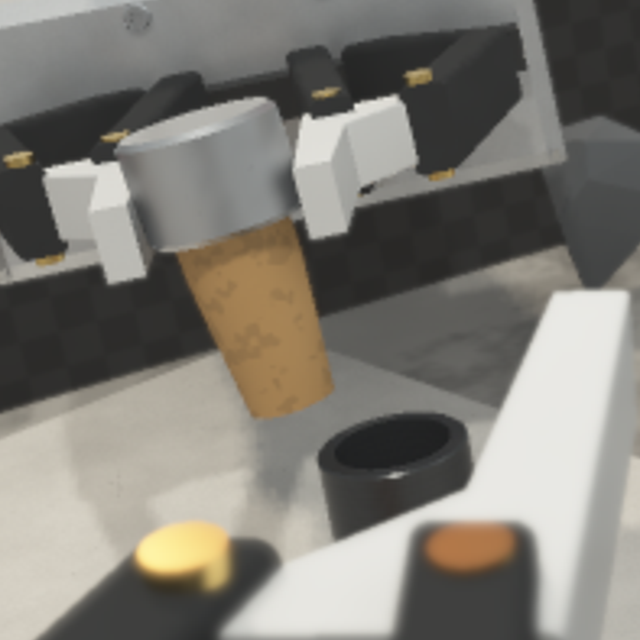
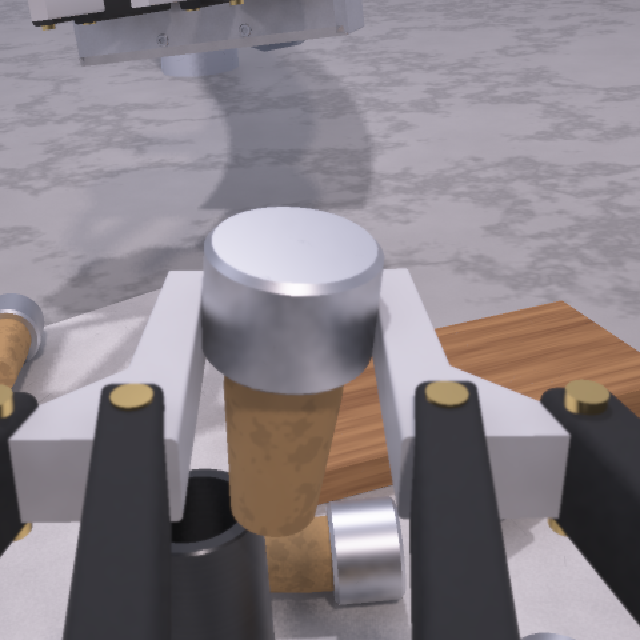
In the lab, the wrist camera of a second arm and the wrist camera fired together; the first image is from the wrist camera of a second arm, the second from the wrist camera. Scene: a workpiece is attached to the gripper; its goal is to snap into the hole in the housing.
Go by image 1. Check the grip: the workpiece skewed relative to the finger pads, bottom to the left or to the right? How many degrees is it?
4 deg right
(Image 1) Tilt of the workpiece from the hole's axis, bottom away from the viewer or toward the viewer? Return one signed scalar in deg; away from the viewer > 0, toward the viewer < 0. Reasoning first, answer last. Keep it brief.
If it were straight, the workpiece would be seen about 68° from end-on
It's seen about 75° from end-on
Its upper end leans 75 - 68 = 7° away from the viewer, so its bottom points toward the viewer
Answer: -7
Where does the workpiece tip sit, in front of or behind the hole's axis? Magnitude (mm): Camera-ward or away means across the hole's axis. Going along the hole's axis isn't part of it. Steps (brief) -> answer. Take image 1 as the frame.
Image 1: bottom at x=292, y=400, hole at x=392, y=443
Image 2: bottom at x=273, y=505, hole at x=192, y=508
Let g be the gap along the axis, d the offset away from image 1's camera, and s the offset to the right in image 1
s ≈ -13.3 mm
In image 1 it looks 9.4 mm out along the axis: 0.91 g + 0.41 d + 0.01 s = 9.4
In image 2 it looks -1.7 mm out along the axis: 0.81 g - 0.59 d + 0.06 s = -1.7
Solving: g = 6.0 mm, d = 9.8 mm
Answer: 9.8 mm behind
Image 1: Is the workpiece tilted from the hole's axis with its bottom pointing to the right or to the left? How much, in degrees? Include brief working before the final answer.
Bottom at x=292, y=400
30 mm back along its center line: x=228, y=219
If it were straight, that would be at x=255, y=218
The difference has a component of 27.7 px to the left
At about 7.0 px/mm, that's 27.7 / 7.0 = 4.0 mm
Its upper end leans asin(4.0 / 30) = 8° that way, so its bottom points to the right
Answer: 8 deg right
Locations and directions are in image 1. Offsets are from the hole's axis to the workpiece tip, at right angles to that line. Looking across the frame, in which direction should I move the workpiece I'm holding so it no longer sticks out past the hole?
To the right.
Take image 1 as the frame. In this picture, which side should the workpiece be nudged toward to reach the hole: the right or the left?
It should be nudged toward the right.
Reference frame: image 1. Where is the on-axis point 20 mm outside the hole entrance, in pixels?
x=370, y=322
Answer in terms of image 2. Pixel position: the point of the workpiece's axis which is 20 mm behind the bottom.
x=282, y=400
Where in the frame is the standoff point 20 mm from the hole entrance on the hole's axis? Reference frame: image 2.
x=178, y=403
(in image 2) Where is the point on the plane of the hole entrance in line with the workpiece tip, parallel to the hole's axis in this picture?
x=276, y=538
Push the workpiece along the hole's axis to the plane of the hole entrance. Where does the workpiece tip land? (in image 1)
x=299, y=436
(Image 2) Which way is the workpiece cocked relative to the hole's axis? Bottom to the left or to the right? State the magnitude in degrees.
7 deg left
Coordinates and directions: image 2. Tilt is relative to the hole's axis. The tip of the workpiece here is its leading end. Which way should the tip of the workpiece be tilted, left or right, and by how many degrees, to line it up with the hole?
Right, 7 degrees
